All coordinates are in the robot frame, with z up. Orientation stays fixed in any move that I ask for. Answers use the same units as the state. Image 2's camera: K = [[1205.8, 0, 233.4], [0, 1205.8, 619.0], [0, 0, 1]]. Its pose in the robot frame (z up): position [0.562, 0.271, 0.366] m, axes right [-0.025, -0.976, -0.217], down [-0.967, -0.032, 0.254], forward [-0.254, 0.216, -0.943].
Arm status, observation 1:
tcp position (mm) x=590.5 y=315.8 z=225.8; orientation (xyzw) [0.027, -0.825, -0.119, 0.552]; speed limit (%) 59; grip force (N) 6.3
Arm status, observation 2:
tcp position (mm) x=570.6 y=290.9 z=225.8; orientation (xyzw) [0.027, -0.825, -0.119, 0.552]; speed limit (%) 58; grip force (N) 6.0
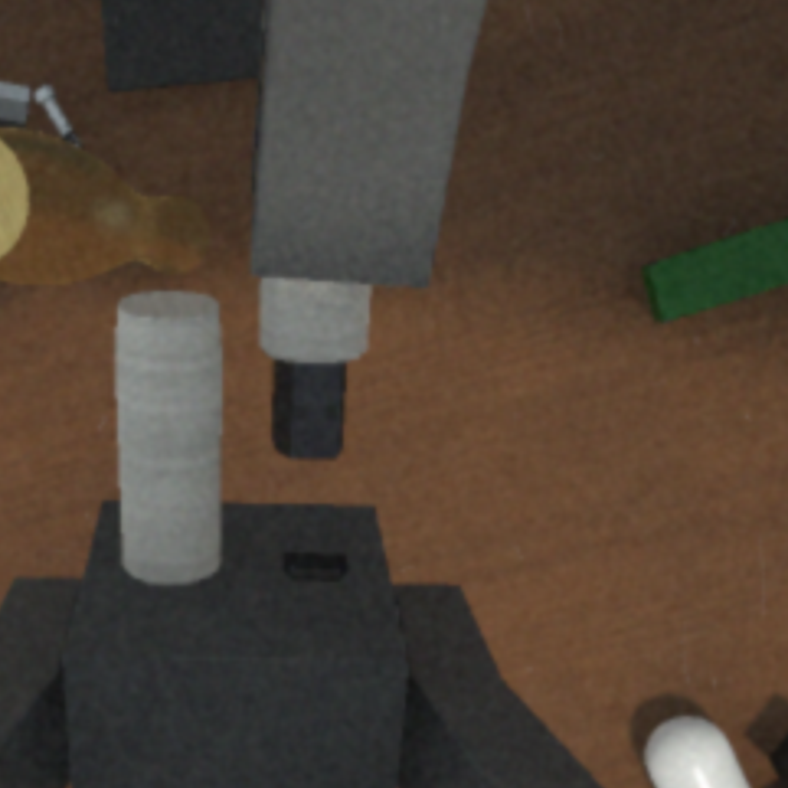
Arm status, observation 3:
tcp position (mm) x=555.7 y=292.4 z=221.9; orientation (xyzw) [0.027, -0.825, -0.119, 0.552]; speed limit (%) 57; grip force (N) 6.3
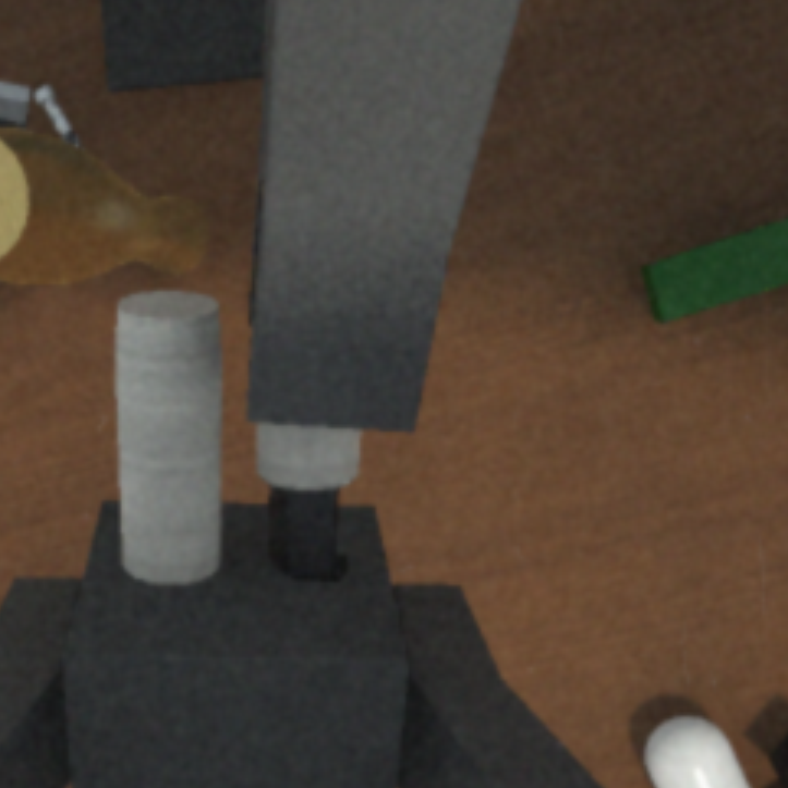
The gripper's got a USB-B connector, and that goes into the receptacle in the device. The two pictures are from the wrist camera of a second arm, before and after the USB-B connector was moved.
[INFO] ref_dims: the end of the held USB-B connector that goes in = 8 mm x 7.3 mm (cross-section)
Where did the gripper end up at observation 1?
x=590.5 y=315.8 z=225.8

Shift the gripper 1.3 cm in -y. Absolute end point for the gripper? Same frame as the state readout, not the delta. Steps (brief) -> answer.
Now at x=555.7 y=292.4 z=221.9
Move by x=0.0 y=-13.0 z=0.0
x: 555.7 + 0.0 = 555.7
y: 292.4 - 13.0 = 279.4
z: 221.9 + 0.0 = 221.9
=> x=555.7 y=279.4 z=221.9

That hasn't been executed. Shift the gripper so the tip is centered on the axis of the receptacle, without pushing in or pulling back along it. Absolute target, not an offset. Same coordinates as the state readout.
x=555.7 y=290.9 z=221.5
